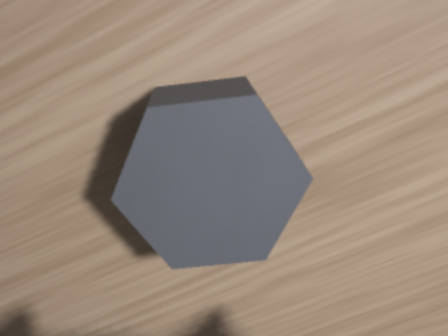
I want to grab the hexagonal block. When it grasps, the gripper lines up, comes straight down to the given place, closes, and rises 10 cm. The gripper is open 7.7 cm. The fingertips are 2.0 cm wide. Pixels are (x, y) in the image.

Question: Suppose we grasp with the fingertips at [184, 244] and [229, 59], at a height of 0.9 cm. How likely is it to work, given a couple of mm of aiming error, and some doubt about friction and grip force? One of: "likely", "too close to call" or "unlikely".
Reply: likely
